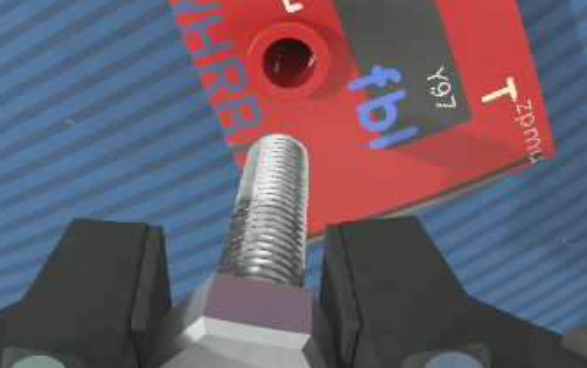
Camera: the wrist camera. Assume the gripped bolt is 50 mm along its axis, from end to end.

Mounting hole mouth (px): (288, 63)
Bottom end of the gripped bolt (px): (278, 159)
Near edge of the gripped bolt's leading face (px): (282, 133)
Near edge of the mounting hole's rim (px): (292, 38)
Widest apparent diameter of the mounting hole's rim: 54 px
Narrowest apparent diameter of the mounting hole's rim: 50 px
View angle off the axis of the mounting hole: 17°
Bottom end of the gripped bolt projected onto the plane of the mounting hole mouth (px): (286, 103)
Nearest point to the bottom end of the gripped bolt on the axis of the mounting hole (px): (281, 111)
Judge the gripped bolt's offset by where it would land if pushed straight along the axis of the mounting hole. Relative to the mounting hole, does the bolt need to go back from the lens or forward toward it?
Forward toward the lens, 8.5 mm.
